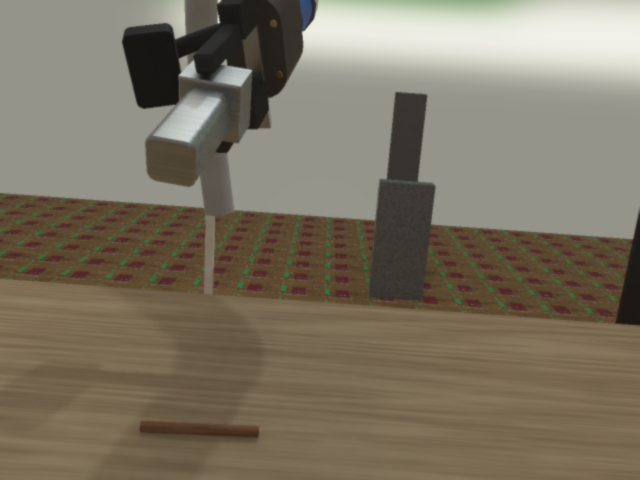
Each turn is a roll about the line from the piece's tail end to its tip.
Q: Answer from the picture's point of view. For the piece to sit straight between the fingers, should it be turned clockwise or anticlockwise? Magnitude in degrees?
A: 11° anticlockwise
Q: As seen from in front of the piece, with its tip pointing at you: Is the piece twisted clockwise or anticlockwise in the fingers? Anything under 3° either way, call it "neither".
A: clockwise
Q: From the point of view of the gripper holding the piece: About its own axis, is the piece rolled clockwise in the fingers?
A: no
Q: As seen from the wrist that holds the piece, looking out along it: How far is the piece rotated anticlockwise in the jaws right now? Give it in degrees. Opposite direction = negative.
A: +11
